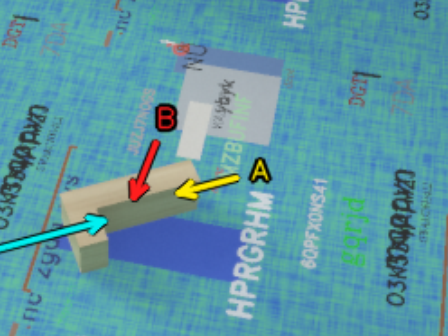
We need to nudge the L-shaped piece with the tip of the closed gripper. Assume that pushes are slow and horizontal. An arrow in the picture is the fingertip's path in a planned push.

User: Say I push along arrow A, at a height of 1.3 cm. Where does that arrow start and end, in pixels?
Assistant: From (236, 177) to (179, 193)

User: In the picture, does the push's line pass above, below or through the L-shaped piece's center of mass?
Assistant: Through it

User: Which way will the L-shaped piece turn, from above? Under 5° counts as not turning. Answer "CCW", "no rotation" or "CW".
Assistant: no rotation
